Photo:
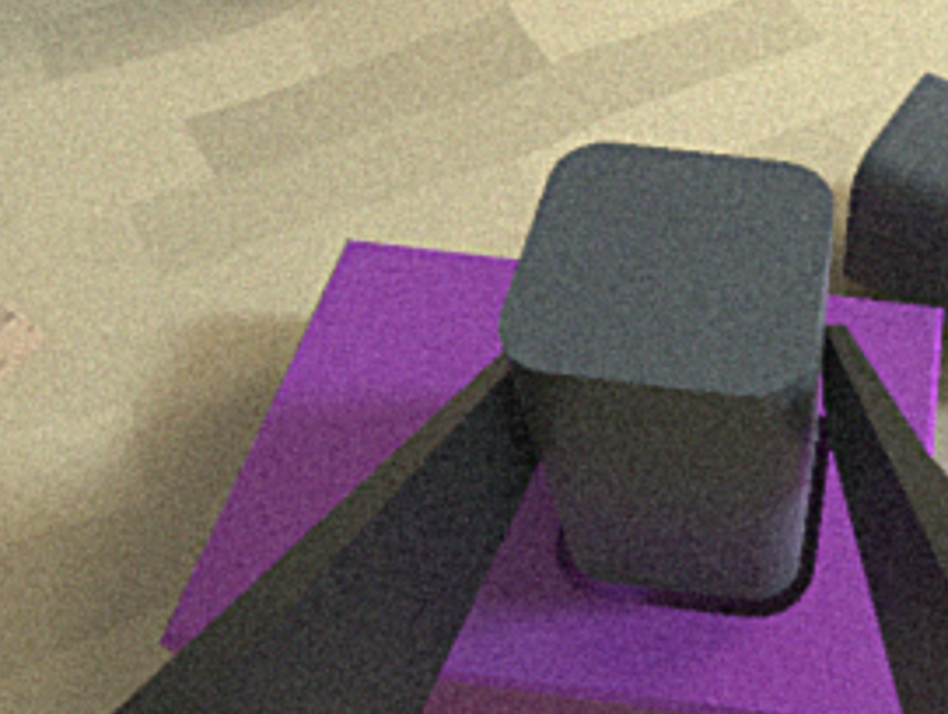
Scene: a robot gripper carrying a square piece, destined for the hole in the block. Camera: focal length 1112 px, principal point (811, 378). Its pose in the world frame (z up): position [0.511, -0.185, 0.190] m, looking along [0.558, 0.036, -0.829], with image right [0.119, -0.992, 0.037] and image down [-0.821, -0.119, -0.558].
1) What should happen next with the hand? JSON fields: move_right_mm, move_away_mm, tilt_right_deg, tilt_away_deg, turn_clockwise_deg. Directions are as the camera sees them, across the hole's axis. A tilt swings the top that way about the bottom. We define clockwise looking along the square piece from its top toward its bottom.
{"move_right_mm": 0.1, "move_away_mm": -0.1, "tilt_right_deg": 0, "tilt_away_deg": 0, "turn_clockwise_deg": 0}
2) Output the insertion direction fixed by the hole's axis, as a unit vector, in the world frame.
[0.00, 0.00, -1.00]
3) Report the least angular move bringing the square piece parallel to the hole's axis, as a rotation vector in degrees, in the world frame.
[0, 0, 0]
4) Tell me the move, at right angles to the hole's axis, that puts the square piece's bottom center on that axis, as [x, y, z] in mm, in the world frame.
[-0.1, -0.1, 0.0]
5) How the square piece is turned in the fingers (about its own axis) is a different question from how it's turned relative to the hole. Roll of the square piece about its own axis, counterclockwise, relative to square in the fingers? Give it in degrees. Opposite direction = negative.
-10
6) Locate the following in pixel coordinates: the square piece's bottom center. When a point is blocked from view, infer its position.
(697, 487)
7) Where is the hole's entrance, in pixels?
(697, 490)
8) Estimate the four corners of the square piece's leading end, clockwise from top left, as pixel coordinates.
(611, 381), (820, 407), (793, 605), (559, 575)
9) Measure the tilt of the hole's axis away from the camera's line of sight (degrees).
28°
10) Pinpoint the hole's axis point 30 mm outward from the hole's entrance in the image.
(687, 390)
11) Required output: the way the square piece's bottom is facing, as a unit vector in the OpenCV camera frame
[-0.04, 0.56, 0.83]
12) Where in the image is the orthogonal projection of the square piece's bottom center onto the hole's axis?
(697, 487)
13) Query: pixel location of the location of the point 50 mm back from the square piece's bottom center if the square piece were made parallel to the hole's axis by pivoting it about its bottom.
(678, 299)
